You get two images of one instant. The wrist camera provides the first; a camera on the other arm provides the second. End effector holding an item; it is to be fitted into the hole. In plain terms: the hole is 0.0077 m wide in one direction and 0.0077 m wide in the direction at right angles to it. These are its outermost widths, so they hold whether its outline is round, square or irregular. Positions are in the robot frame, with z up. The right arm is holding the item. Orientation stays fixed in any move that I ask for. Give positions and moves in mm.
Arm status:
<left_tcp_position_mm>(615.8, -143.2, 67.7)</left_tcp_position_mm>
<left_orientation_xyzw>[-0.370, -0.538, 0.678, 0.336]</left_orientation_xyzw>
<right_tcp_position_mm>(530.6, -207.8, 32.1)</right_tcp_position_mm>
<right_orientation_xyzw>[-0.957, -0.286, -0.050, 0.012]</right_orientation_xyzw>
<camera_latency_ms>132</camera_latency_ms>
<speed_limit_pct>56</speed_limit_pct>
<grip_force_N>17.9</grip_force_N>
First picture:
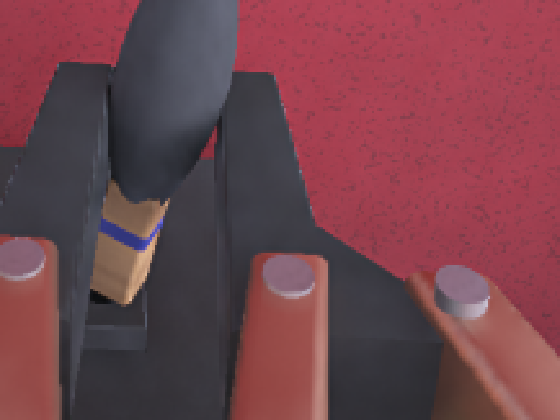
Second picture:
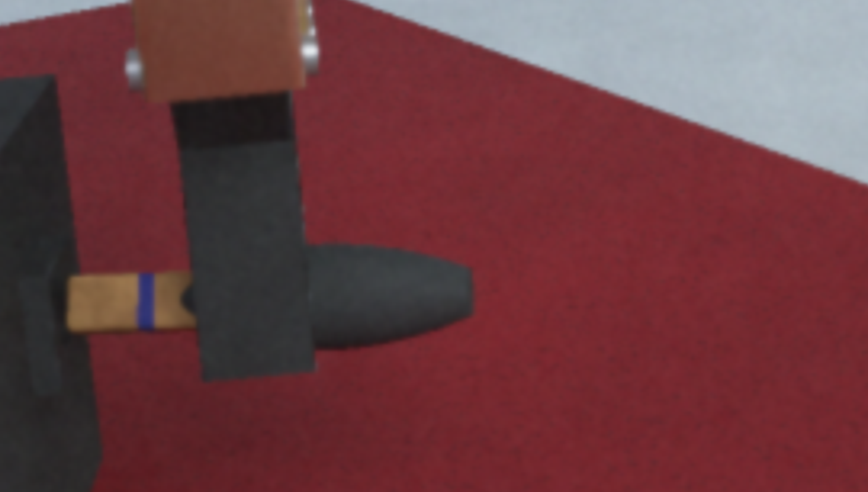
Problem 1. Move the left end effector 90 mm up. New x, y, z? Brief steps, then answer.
Now at (615.8, -143.2, 67.7)
Move by (0.0, 0.0, 90.0)
x: 615.8 + 0.0 = 615.8
y: -143.2 + 0.0 = -143.2
z: 67.7 + 90.0 = 157.7
So: (615.8, -143.2, 157.7)
